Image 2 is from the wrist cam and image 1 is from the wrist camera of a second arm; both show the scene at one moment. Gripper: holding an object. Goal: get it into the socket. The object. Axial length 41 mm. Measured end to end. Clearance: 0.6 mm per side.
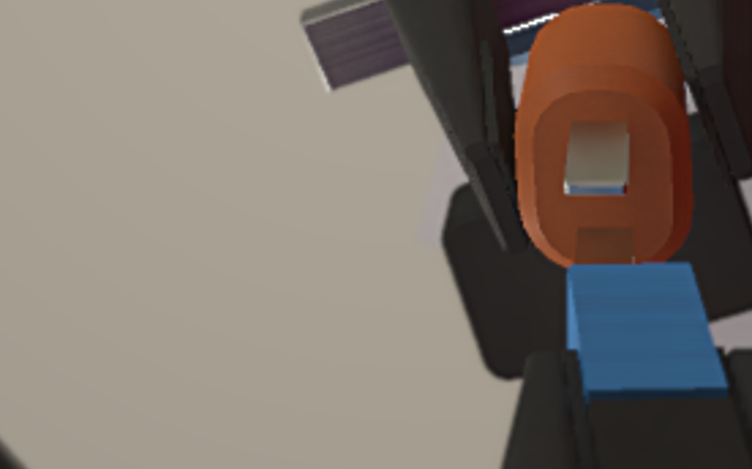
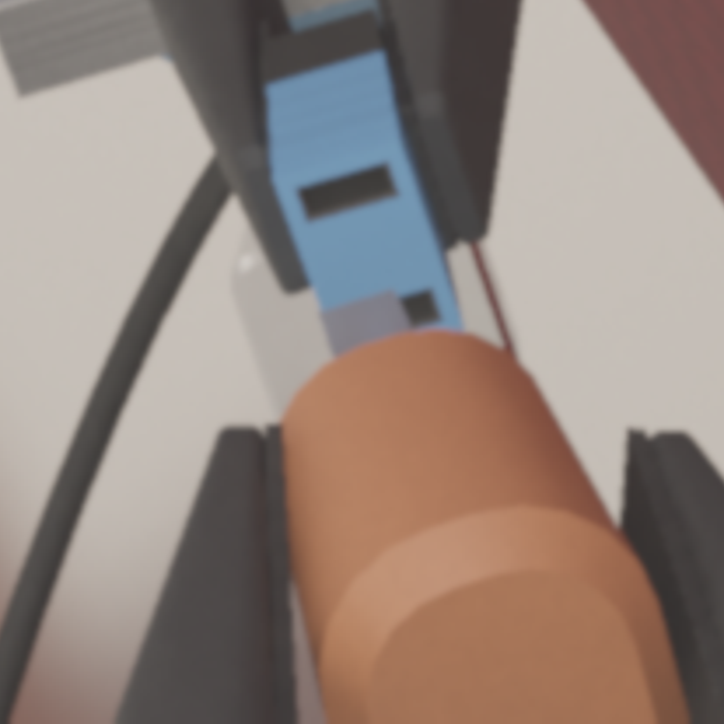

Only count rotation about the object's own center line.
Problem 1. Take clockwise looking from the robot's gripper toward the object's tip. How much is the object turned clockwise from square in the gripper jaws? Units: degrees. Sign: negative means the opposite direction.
-16
